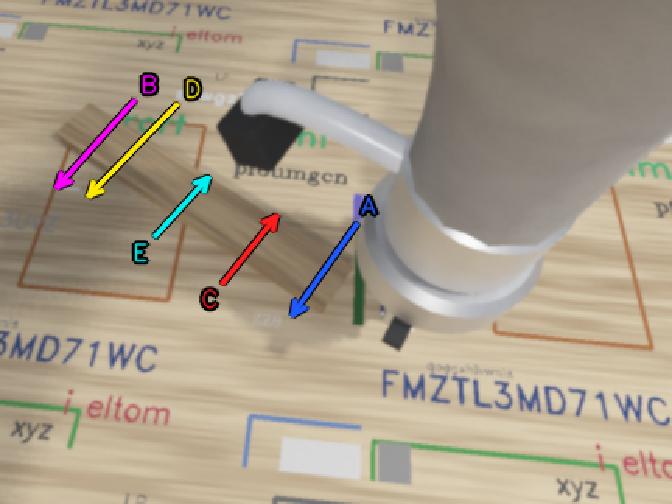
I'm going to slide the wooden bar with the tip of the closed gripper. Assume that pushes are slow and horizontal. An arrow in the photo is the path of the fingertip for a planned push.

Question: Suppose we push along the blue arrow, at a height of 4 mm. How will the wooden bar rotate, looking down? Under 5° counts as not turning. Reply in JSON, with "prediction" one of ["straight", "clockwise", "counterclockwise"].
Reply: {"prediction": "clockwise"}
